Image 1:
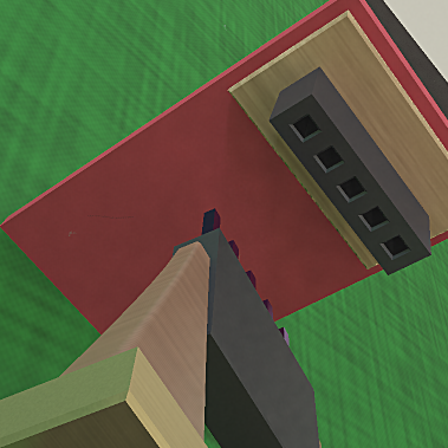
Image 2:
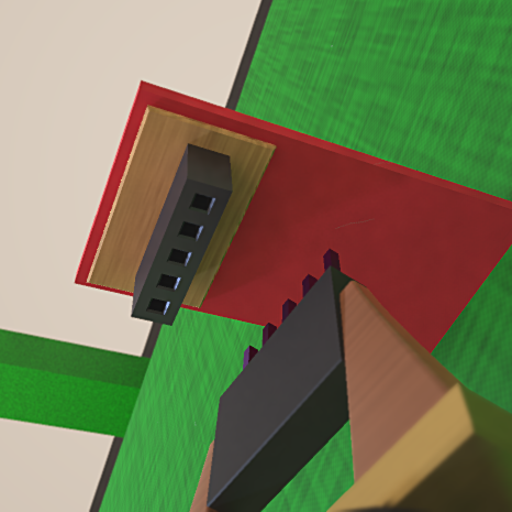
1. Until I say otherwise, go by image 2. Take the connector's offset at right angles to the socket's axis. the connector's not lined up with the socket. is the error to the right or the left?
to the right
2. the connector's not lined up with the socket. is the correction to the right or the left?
to the left
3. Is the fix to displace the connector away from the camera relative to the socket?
No
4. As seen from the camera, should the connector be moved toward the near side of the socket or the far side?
near
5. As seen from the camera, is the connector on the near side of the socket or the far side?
far
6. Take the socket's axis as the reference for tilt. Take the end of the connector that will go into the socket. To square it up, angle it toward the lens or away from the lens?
Toward the lens
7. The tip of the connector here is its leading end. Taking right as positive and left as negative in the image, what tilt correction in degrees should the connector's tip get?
-6°
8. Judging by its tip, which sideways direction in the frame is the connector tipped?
Right
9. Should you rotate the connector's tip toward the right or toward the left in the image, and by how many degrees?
Toward the left, 6°
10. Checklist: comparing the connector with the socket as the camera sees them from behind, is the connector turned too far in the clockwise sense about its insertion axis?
Yes
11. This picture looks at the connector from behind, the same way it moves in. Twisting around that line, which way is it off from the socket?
Clockwise.
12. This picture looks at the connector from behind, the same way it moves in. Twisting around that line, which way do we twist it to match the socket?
Counterclockwise.
